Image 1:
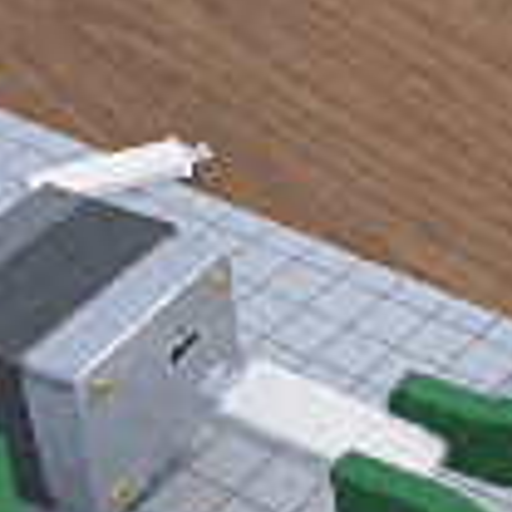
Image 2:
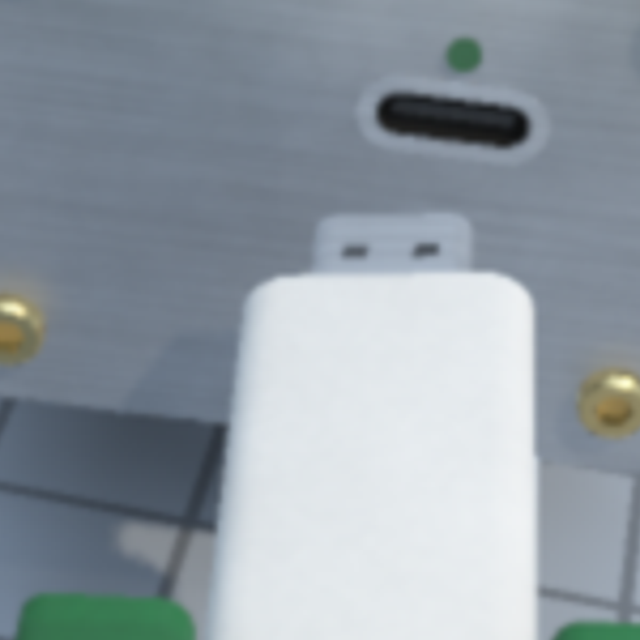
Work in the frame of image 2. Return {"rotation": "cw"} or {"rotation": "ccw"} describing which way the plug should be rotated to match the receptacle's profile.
{"rotation": "cw"}
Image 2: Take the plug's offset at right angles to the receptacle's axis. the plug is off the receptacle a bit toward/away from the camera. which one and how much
away, 2.5 mm
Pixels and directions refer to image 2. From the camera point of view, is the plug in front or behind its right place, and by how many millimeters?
Behind, 2.5 mm
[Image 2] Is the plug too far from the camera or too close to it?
Too far from the camera, by 2.5 mm.
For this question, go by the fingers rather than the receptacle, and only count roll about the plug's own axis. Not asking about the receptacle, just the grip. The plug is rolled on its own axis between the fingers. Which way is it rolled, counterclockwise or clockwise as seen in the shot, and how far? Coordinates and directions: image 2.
Counterclockwise, 5°
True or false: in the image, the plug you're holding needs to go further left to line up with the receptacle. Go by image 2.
False
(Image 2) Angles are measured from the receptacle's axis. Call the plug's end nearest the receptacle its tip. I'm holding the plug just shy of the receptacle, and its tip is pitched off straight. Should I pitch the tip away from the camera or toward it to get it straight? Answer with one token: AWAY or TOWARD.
AWAY
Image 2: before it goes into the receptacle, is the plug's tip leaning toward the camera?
yes
